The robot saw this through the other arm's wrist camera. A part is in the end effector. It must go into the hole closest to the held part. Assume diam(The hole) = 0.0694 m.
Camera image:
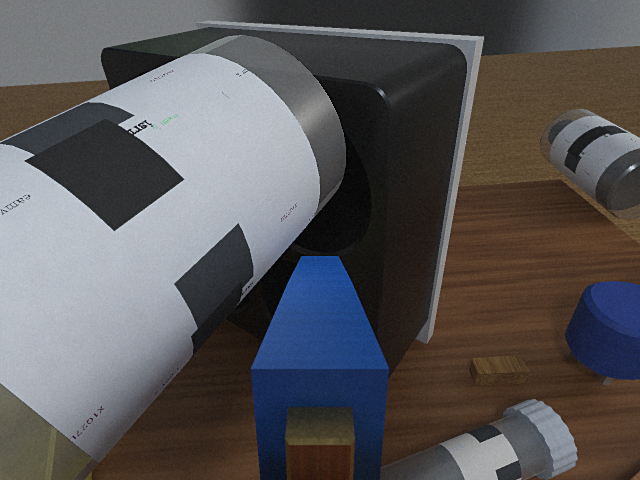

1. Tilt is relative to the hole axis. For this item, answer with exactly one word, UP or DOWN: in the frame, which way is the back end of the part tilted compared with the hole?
DOWN

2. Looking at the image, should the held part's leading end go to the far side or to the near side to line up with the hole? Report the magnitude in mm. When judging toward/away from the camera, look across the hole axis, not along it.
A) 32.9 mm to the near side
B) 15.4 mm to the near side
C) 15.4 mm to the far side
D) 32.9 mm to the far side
C
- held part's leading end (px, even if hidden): [267, 132]
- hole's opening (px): [295, 183]
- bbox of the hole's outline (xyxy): [235, 98, 366, 254]
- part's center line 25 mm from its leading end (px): [222, 167]
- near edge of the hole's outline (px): [354, 155]
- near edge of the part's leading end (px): [324, 92]
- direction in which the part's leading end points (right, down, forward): [0.50, -0.61, 0.62]
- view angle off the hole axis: 48.1°
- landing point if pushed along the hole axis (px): [291, 120]
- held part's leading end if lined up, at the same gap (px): [274, 197]
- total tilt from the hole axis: 8.7°
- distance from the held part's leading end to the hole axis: 26.9 mm
